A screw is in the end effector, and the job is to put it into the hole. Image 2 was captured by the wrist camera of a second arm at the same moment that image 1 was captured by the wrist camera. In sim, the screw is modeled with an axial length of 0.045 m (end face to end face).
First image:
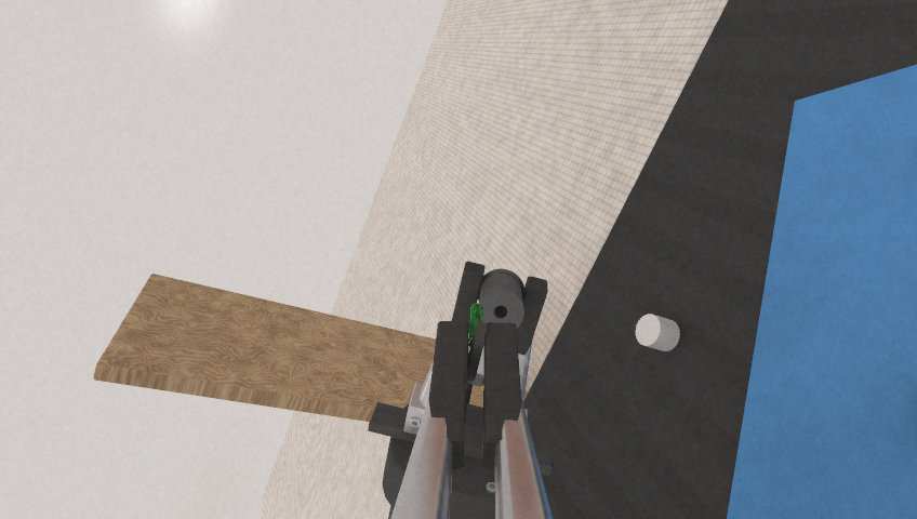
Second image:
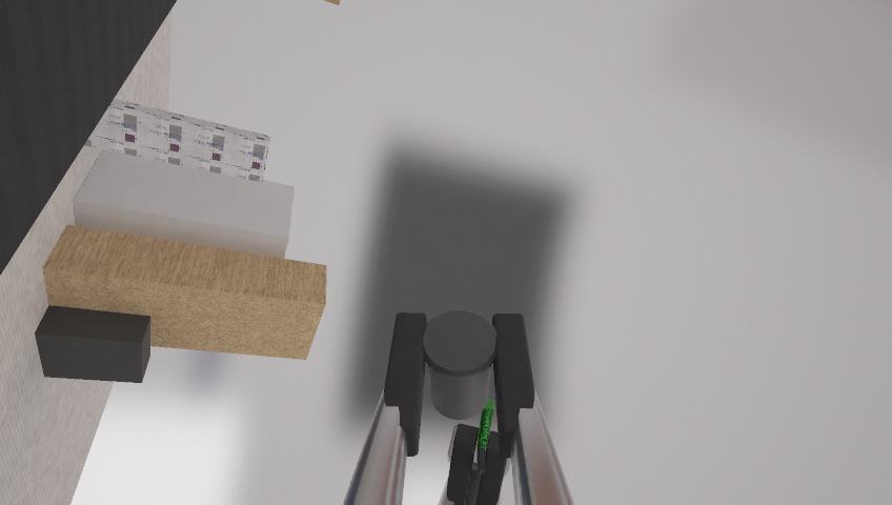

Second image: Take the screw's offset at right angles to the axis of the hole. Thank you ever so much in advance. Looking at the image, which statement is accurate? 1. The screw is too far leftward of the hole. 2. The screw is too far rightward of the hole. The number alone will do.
2

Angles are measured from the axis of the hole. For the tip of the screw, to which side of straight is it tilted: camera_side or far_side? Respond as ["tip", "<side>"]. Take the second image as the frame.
["tip", "camera_side"]

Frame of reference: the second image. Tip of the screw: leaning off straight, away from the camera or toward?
Toward

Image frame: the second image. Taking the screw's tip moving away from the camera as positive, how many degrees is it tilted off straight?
-1.6°

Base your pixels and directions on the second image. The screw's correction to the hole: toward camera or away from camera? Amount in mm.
Toward camera, 5.4 mm.

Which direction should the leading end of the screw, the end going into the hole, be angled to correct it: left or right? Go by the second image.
left

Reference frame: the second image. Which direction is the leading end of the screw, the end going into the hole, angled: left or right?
right

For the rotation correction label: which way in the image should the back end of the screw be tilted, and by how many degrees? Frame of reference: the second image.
Right, 1.8°
